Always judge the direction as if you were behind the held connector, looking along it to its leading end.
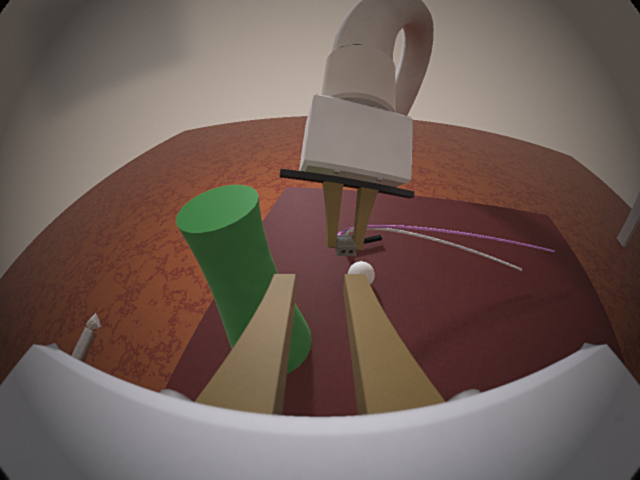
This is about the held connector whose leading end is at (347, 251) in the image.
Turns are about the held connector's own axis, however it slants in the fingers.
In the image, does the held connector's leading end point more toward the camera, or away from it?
Toward
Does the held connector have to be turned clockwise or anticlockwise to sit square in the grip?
Anticlockwise
